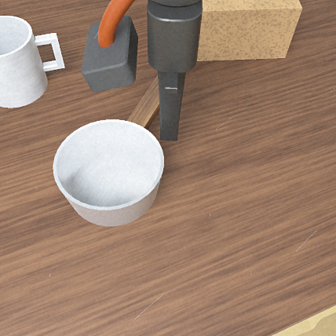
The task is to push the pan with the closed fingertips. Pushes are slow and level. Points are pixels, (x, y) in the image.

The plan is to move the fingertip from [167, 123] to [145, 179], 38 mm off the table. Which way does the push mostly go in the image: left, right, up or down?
down

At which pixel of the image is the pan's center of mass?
[115, 171]

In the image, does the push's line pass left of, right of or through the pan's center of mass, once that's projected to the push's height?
Right of it

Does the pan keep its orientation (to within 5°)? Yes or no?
No
